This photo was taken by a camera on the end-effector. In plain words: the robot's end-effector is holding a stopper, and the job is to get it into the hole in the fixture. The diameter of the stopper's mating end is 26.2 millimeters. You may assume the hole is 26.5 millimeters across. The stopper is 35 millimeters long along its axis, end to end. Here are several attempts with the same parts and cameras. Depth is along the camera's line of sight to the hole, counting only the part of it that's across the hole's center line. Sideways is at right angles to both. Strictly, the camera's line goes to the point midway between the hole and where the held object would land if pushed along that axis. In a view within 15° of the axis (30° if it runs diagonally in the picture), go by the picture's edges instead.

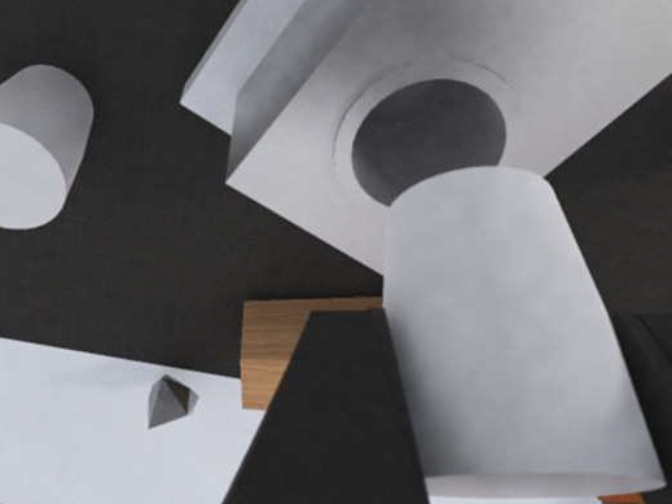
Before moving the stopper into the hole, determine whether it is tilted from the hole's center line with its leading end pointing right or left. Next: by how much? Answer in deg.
10° right
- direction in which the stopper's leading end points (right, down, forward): [0.02, -0.88, 0.48]
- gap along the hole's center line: 23 mm

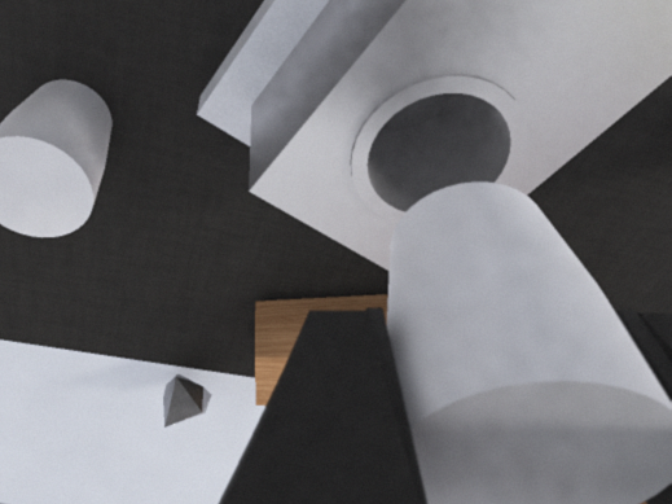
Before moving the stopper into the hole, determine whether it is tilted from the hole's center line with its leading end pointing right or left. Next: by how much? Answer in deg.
4° right
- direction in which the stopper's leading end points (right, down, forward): [0.09, -0.63, 0.77]
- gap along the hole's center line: 27 mm

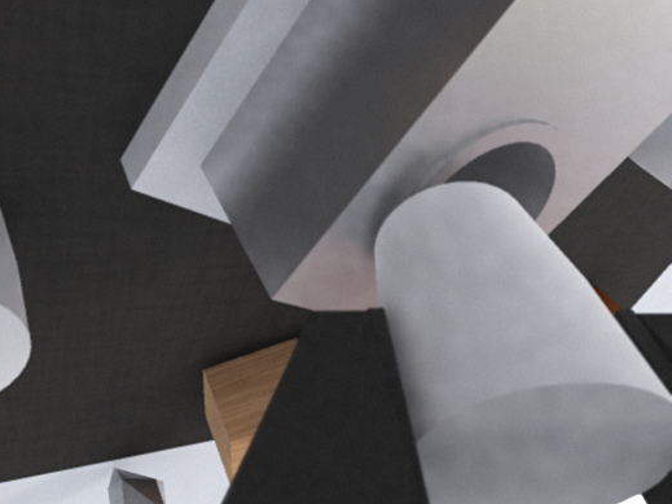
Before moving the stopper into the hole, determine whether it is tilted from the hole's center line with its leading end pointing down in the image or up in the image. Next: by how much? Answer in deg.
13° up
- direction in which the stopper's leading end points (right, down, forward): [0.00, -0.63, 0.77]
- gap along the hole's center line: 4 mm

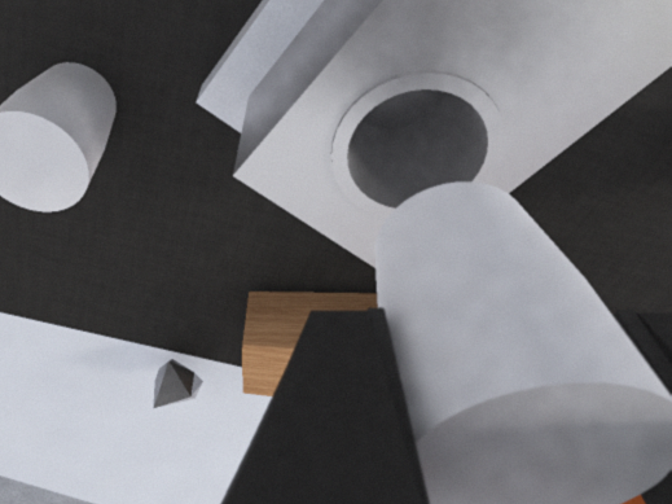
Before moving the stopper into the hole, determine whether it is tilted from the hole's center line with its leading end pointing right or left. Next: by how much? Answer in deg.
4° left
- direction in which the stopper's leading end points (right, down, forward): [0.00, -0.63, 0.77]
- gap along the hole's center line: 30 mm

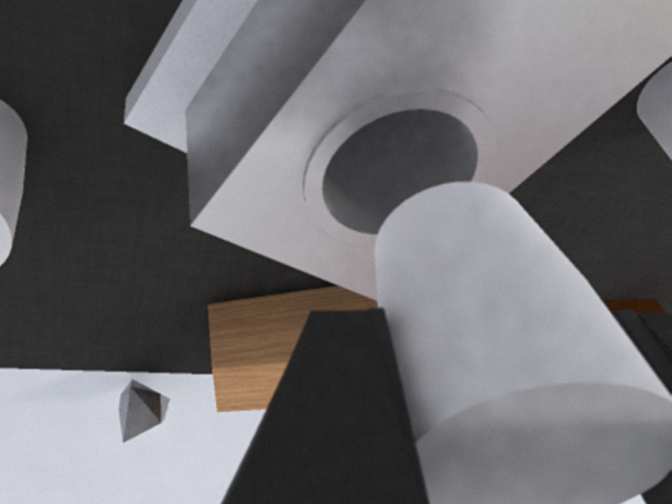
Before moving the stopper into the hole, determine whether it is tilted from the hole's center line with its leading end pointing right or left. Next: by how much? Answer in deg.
3° right
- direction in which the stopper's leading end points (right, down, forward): [0.00, -0.63, 0.77]
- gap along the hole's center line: 16 mm

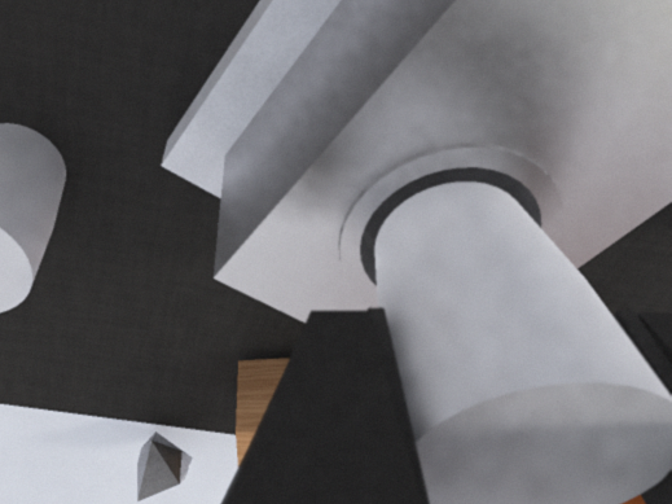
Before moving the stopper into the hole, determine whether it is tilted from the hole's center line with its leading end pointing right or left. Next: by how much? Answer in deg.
0°
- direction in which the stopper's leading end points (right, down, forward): [0.00, -0.63, 0.77]
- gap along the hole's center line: 0 mm

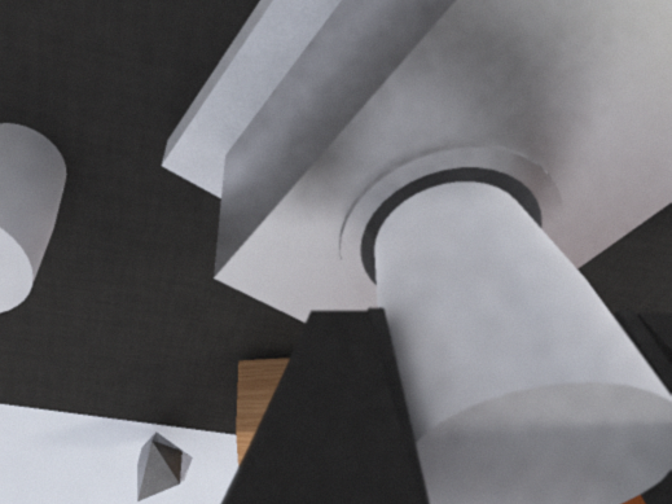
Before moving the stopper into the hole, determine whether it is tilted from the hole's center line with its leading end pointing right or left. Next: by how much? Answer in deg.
0°
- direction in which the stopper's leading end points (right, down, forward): [0.00, -0.63, 0.77]
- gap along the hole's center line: 0 mm

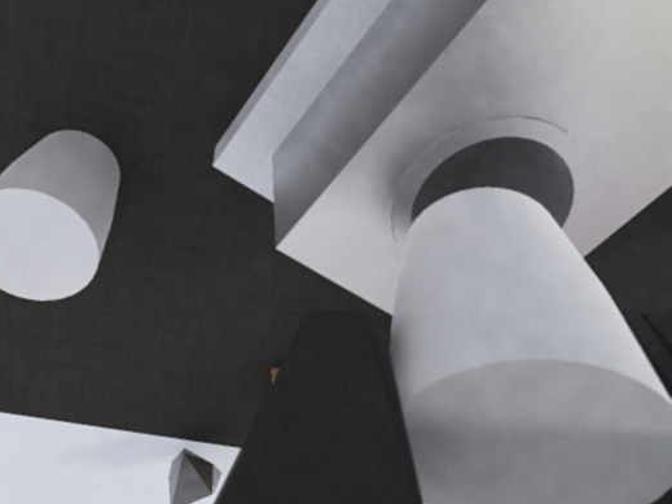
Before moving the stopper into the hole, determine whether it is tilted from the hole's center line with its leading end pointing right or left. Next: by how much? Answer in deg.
9° right
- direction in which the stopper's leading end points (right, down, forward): [0.18, -0.57, 0.81]
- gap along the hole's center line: 11 mm
